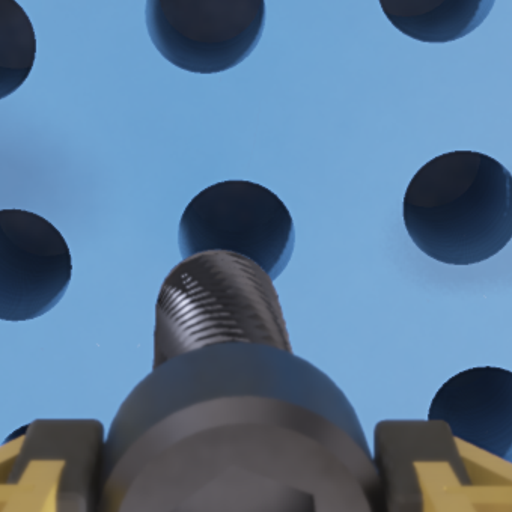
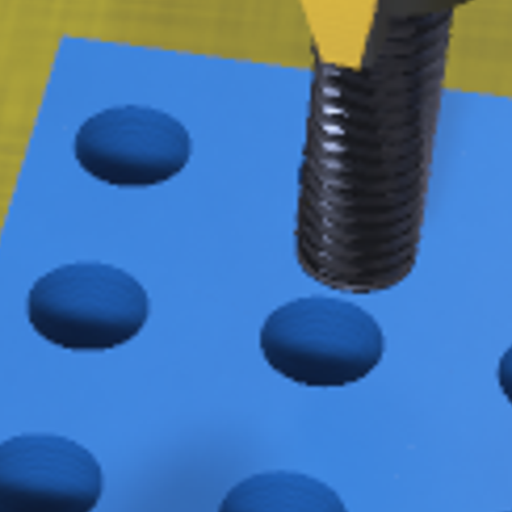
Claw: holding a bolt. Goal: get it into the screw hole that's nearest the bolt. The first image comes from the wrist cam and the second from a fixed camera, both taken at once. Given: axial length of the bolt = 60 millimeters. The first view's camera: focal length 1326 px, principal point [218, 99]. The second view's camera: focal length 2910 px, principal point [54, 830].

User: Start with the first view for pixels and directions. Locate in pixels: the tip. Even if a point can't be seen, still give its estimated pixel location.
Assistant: [216, 306]
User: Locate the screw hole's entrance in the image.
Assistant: [236, 237]
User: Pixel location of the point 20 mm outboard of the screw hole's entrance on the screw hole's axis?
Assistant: [236, 281]
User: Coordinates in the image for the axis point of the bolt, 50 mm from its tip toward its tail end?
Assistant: [237, 489]
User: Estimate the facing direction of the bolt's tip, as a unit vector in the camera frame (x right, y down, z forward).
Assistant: [-0.04, -0.17, 0.98]
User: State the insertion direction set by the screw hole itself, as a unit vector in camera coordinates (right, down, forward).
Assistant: [0.02, -0.18, 0.98]
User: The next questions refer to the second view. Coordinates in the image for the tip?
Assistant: [355, 254]
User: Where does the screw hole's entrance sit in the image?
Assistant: [321, 341]
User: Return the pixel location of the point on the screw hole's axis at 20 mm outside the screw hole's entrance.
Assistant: [333, 230]
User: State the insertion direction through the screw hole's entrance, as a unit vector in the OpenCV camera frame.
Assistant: [0.00, 0.57, 0.82]
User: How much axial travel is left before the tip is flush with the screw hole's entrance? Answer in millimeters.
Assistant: 19.3 mm
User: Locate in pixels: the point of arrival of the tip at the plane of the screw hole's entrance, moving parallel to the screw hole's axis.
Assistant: [342, 360]
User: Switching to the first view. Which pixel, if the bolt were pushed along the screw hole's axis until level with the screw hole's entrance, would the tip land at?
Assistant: [218, 261]
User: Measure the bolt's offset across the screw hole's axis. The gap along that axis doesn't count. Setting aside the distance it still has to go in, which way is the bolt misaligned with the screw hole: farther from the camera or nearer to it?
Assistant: Farther
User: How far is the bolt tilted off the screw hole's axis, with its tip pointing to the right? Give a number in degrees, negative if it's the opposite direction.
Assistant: -3
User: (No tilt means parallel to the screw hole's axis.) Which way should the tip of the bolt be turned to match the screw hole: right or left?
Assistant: Right
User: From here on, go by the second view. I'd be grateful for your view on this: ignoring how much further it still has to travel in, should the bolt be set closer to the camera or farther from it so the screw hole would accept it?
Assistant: farther
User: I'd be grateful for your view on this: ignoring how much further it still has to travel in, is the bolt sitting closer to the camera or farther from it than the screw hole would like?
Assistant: closer
